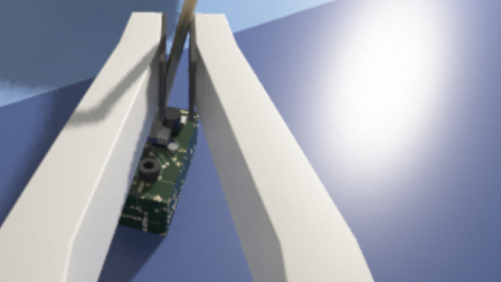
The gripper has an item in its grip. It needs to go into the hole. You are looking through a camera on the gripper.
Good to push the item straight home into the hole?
Not yet. Swing the item's tail end 9° left and 8° to the far side, pivoting on its tip. Roll it 13° clockwise, as seen from its tail end. Shift the item 1 mm left and 3 mm to the near side. Then slide it straight in.
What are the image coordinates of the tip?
(152, 134)
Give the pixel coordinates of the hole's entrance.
(148, 165)
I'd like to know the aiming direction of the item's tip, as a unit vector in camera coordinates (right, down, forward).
[-0.24, 0.76, 0.60]
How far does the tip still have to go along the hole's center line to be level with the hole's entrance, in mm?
11 mm
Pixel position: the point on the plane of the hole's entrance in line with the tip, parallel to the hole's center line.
(152, 158)
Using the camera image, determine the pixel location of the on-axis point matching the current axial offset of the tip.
(149, 141)
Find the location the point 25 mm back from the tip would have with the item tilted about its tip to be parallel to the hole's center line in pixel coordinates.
(154, 73)
